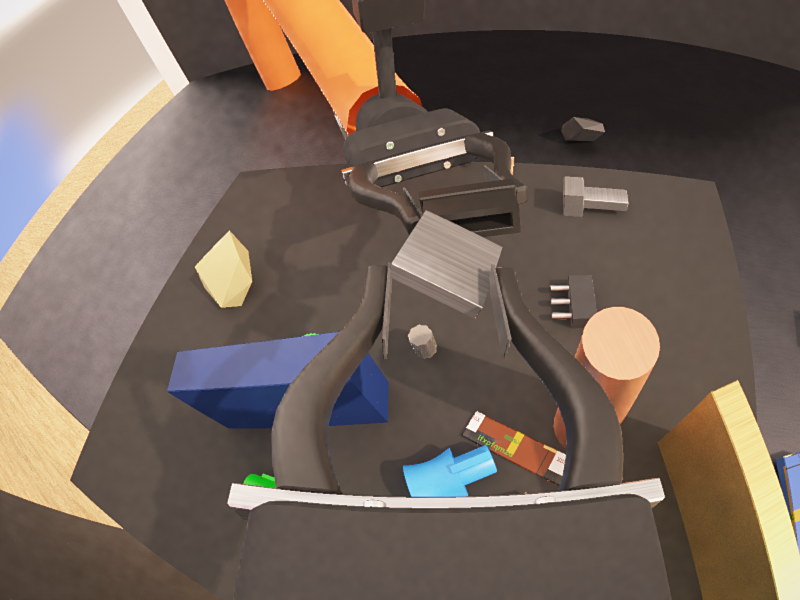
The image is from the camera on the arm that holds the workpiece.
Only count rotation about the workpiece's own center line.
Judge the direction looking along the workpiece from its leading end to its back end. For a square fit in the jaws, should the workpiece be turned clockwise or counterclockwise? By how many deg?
16° clockwise
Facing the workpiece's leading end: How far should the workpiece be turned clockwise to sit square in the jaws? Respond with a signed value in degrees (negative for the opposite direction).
16
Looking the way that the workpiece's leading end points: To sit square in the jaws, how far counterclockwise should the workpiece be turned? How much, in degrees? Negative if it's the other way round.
16
